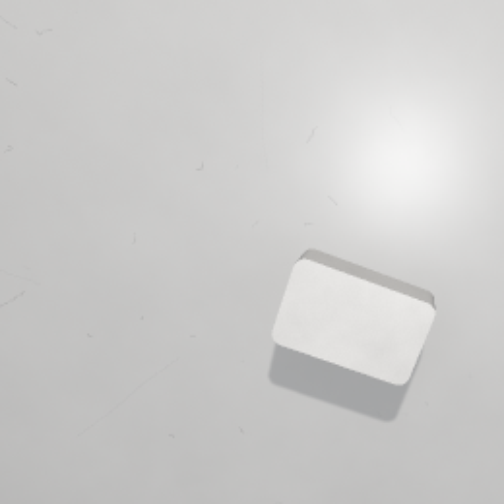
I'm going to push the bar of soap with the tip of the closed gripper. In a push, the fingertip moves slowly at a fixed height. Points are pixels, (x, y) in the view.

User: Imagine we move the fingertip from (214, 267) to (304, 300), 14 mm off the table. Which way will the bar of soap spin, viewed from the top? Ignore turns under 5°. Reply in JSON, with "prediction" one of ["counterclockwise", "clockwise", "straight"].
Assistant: {"prediction": "straight"}
